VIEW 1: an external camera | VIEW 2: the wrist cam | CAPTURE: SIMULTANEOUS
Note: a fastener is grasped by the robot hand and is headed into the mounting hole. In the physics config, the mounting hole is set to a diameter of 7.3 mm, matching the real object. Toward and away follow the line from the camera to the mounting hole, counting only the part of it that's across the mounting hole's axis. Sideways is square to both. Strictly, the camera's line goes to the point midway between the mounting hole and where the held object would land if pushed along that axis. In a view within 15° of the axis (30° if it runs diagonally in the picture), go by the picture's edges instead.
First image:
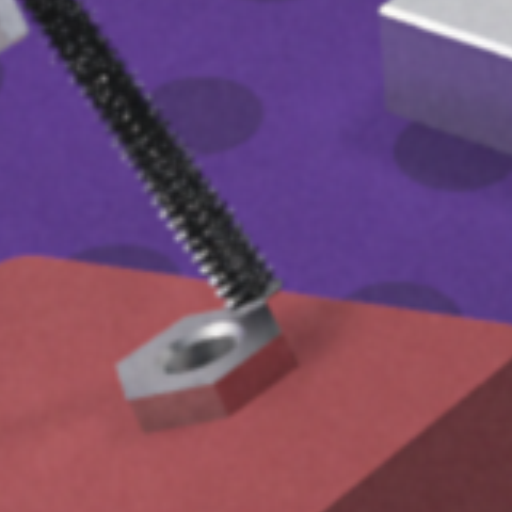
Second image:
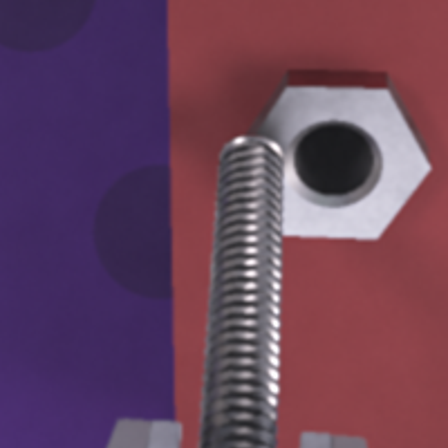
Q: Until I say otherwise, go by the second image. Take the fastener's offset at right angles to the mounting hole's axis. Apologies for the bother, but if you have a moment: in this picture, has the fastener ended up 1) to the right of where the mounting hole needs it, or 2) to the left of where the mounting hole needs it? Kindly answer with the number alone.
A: 2
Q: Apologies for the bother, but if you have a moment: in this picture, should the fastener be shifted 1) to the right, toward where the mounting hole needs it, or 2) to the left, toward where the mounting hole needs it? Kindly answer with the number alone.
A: 1
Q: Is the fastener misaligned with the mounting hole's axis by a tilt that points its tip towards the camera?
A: yes
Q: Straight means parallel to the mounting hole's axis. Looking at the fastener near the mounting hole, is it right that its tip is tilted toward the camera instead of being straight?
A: Yes
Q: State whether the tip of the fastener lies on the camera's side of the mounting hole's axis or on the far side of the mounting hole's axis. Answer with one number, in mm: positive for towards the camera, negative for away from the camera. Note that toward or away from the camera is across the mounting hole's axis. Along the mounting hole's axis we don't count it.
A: 1
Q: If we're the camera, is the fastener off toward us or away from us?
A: toward us
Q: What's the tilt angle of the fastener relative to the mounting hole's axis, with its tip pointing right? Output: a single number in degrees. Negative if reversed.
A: -2
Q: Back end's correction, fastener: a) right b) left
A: b
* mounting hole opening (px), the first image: (198, 348)
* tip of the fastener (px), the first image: (258, 300)
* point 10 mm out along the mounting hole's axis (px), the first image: (154, 257)
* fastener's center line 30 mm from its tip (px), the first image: (71, 31)
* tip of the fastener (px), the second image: (251, 157)
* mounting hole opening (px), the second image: (333, 164)
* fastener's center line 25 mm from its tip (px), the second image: (240, 377)
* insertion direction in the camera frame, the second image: [0.11, -0.52, 0.85]
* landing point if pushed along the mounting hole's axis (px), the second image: (252, 153)
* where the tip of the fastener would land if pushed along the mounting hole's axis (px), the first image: (262, 308)
